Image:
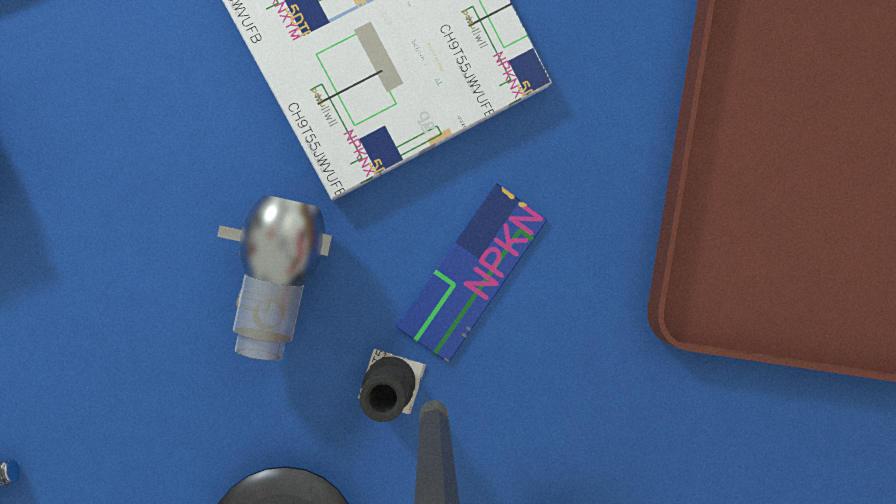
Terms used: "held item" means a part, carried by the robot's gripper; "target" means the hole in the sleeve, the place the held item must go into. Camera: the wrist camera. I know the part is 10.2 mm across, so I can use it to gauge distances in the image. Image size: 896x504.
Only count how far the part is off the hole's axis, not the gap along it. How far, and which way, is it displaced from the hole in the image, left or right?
20 mm right
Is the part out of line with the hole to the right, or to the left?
right
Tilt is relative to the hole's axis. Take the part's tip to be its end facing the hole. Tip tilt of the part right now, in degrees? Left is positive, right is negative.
+1.6°
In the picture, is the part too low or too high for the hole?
It's too low in the picture.
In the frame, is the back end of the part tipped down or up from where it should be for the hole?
up
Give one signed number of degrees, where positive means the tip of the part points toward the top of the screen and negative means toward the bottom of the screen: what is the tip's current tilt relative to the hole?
-1.6
